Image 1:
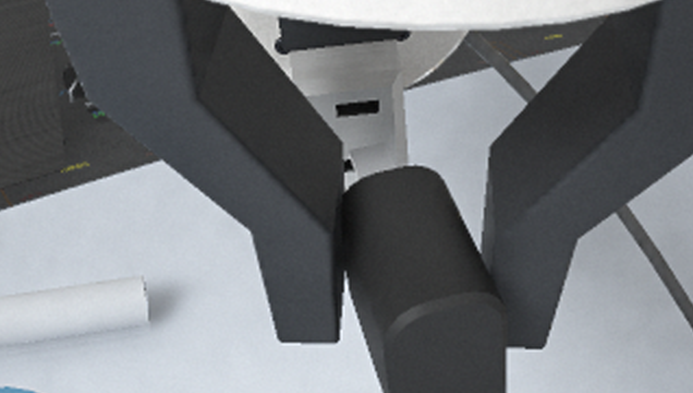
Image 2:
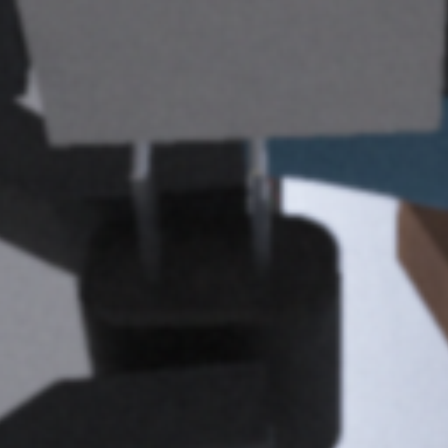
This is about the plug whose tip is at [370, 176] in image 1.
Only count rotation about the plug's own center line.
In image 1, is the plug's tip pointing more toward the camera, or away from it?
away
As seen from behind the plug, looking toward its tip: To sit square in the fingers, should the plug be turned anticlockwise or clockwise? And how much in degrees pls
5 degrees clockwise
